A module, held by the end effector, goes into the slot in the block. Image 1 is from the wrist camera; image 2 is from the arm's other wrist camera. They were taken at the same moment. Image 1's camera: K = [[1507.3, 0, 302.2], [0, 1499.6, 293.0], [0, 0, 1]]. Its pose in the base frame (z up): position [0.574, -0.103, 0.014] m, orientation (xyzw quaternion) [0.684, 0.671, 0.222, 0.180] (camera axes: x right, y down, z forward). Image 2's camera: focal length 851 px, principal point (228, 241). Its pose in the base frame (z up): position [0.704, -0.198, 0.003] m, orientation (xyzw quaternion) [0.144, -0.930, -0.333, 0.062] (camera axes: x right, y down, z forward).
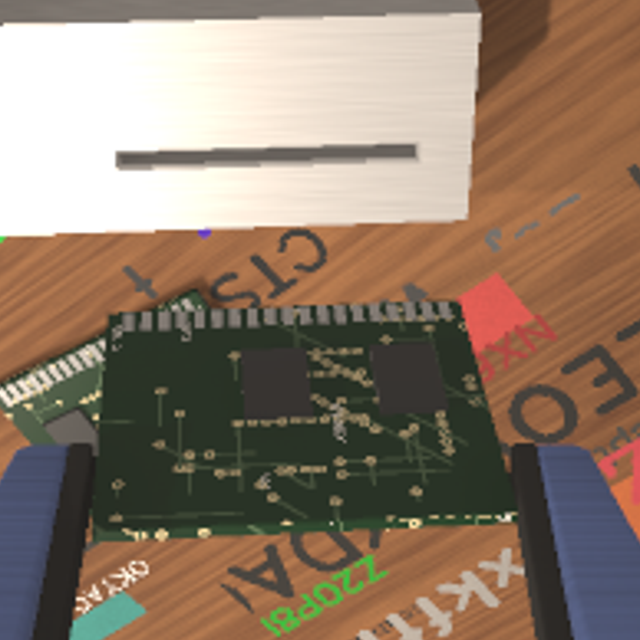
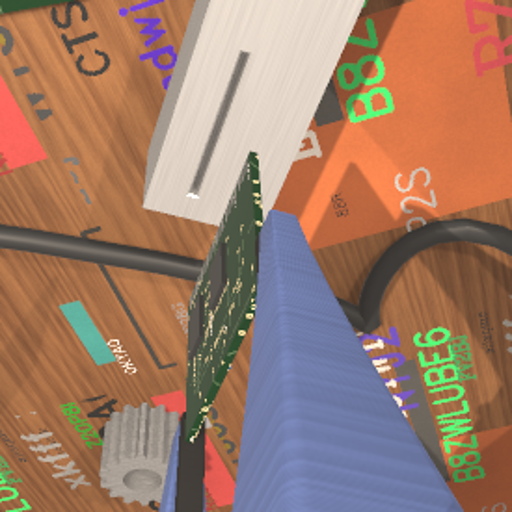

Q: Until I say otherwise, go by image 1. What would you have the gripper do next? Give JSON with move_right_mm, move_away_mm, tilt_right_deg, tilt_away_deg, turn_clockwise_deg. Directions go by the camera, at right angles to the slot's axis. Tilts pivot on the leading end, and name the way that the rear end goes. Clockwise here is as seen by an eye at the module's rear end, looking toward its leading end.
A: {"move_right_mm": 0.0, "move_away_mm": 0.2, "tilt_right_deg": 0, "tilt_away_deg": 0, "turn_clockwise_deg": 0}
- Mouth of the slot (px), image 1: (269, 156)
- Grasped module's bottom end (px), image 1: (284, 311)
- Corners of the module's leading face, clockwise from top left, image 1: (108, 312), (457, 298), (457, 310), (109, 323)
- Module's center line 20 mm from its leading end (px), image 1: (295, 416)
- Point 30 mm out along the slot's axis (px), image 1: (280, 272)
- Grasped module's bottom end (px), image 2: (220, 231)
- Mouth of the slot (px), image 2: (218, 129)
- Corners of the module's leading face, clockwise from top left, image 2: (249, 151), (257, 153), (195, 301), (188, 300)
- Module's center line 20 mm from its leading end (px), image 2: (222, 300)
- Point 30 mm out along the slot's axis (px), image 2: (219, 205)
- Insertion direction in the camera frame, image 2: [-0.02, -0.64, 0.77]
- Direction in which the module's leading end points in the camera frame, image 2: [-0.02, -0.64, 0.77]
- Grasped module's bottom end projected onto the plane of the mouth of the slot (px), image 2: (218, 129)
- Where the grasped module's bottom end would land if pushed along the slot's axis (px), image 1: (269, 155)
